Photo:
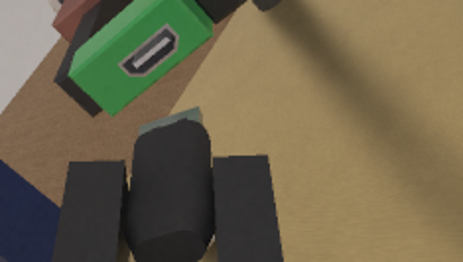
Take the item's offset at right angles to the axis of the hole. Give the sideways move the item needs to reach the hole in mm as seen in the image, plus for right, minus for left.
-5.9 mm
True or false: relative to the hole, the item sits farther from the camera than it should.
True
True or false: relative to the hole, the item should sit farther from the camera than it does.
False
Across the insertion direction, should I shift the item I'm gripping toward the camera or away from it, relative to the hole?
I should shift it toward the camera.
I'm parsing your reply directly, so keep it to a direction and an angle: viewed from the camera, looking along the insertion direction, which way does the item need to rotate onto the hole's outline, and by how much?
counterclockwise 20.4°
